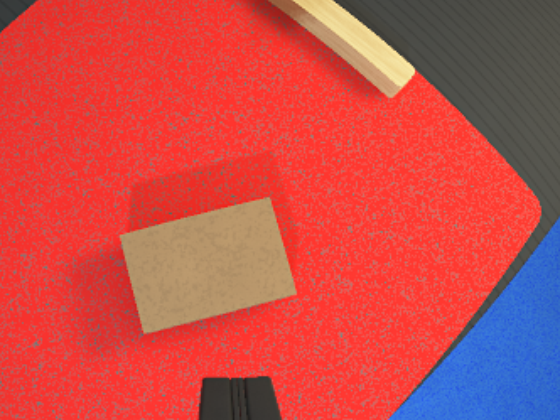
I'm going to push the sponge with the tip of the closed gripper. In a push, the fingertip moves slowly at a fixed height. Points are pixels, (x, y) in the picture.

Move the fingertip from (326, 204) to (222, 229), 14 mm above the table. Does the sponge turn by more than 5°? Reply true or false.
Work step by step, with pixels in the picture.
In the picture, it goes mostly left.
The center of mass is at (207, 266).
The push's line passes above the center of mass.
Pushing left, above the center of mass, turns it counterclockwise.
Answer: true
